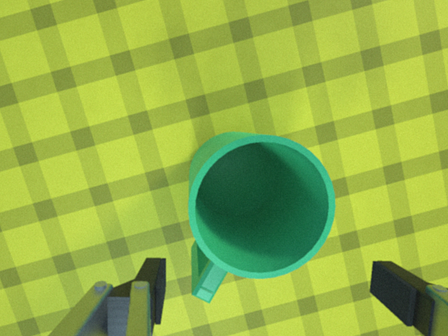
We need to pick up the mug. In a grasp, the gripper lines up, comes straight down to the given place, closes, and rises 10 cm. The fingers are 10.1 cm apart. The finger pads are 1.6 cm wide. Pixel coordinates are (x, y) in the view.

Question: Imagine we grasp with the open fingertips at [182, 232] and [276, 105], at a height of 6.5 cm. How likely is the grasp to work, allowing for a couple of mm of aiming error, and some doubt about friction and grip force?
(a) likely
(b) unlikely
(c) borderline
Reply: a
